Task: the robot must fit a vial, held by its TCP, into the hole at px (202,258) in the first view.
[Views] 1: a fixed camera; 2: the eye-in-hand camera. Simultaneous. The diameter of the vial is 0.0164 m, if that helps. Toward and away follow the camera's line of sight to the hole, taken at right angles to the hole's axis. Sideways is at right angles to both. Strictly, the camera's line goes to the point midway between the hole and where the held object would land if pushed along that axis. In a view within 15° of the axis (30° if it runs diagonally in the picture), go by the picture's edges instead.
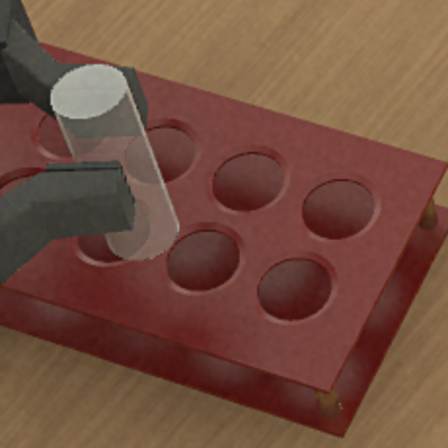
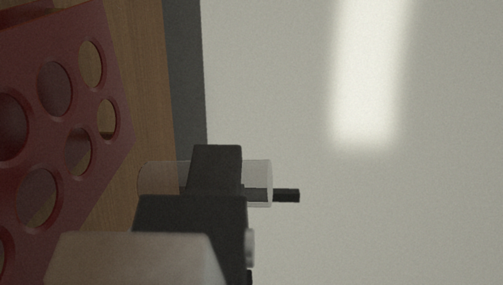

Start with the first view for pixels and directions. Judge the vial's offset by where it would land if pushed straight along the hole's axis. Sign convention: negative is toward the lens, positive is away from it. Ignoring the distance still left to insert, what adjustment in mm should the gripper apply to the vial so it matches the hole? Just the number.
5.3

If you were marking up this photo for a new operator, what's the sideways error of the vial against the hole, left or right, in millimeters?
Left, 10.5 mm

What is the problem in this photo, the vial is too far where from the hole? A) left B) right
A

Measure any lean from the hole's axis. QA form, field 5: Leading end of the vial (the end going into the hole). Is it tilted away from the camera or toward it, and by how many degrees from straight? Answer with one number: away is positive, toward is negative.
-8.7°

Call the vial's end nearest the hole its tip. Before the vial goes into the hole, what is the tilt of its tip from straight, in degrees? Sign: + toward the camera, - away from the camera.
+8.7°
